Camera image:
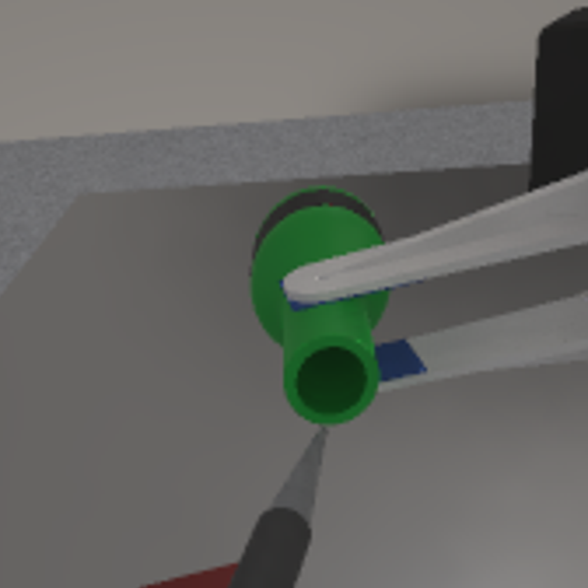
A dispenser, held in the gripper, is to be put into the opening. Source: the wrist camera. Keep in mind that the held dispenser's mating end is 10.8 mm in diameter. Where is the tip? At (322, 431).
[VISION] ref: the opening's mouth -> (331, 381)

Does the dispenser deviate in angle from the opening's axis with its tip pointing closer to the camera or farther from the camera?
Farther
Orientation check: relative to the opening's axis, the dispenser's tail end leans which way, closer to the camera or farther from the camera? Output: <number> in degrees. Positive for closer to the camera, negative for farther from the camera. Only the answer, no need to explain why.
+2
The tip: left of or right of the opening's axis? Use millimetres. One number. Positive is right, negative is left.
-3
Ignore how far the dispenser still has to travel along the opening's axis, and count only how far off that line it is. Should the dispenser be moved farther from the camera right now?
No
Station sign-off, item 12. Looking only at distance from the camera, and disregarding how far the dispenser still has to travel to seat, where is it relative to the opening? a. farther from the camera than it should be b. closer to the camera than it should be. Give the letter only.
a
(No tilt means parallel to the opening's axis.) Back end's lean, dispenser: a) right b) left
b
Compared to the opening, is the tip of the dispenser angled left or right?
Right.
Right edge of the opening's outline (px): (366, 376)
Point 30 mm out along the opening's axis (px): (338, 442)
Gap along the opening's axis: 0 mm
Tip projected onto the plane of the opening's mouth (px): (322, 430)
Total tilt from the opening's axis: 13°
